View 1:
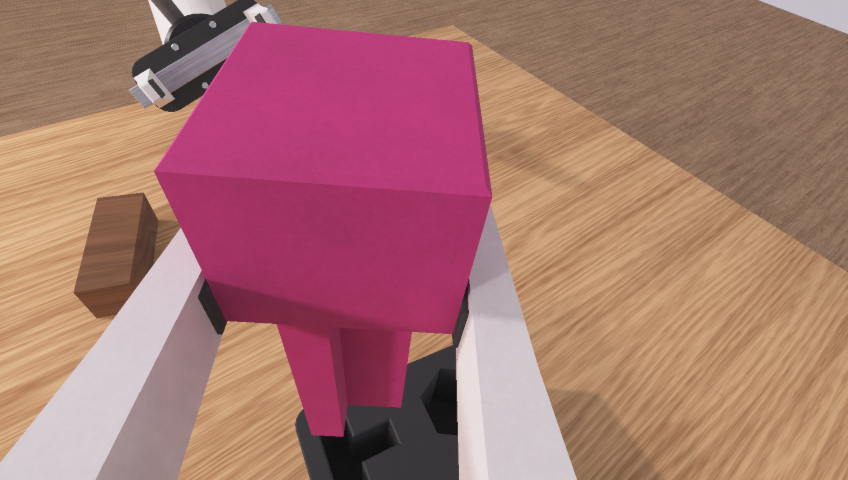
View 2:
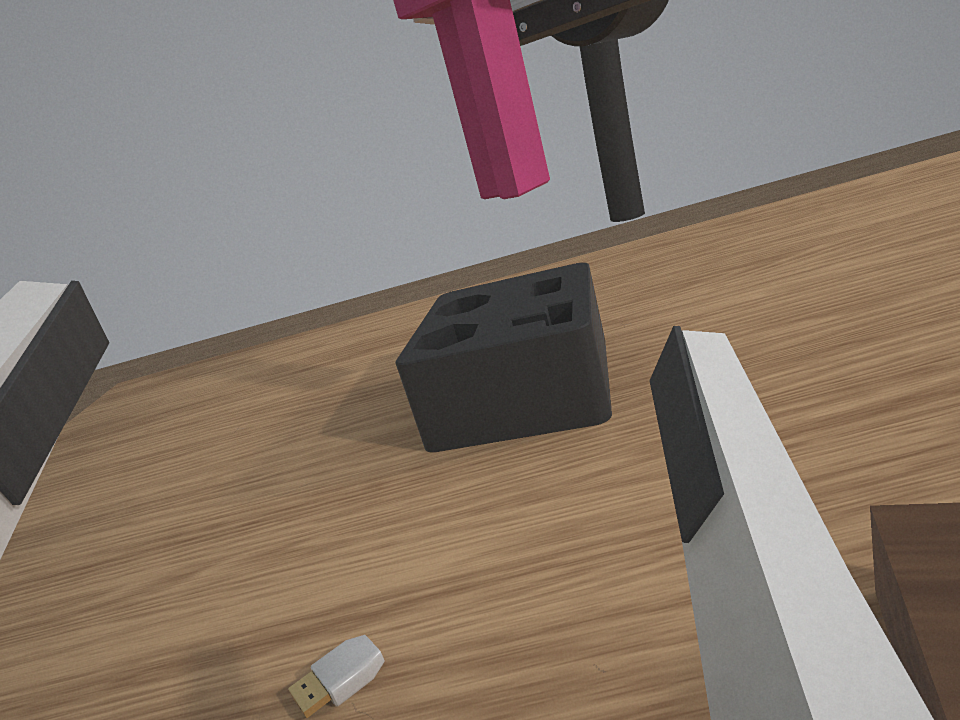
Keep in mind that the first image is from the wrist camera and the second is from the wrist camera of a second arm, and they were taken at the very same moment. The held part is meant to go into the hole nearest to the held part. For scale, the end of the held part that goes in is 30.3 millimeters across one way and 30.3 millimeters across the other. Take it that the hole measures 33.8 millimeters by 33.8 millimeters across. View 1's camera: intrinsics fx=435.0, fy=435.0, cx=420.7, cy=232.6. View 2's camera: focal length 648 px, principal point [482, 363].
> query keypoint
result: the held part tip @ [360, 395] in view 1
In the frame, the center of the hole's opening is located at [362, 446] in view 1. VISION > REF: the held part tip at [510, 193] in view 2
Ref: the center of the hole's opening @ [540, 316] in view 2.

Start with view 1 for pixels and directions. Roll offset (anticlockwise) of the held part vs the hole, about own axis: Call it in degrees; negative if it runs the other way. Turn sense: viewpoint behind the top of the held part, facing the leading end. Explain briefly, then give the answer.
Across its leading end, its midline runs from [322, 393] to [398, 396]
Matched to the hole, that would run from [324, 410] to [395, 380]
So it's rolled about 27° clockwise
So: -27

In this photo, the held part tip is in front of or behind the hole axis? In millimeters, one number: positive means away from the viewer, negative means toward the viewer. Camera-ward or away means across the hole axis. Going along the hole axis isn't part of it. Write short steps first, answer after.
View 1: leading end at [360, 395], hole at [362, 446]
View 2: leading end at [510, 193], hole at [540, 316]
Let g be the gap along the axis, d the offset away from view 1's camera, and s the offset to the right in view 1
s ≈ 0.2 mm
In view 1 it looks 17.3 mm out along the axis: 0.27 g + 0.96 d = 17.3
In view 2 it looks 62.9 mm out along the axis: 0.95 g - 0.27 d + 0.13 s = 62.9
Solving: g = 66.0 mm, d = -0.5 mm
So: -0.5

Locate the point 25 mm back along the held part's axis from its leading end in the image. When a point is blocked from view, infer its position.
[359, 365]

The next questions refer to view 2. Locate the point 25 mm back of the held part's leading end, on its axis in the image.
[497, 142]

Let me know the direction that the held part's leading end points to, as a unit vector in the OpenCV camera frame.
[0.26, 0.90, 0.35]

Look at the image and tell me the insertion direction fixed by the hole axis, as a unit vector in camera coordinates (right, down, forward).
[0.26, 0.90, 0.35]

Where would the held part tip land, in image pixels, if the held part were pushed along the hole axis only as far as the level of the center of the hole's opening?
[540, 316]

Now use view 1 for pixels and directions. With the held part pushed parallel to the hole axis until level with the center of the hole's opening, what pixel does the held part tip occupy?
[362, 447]
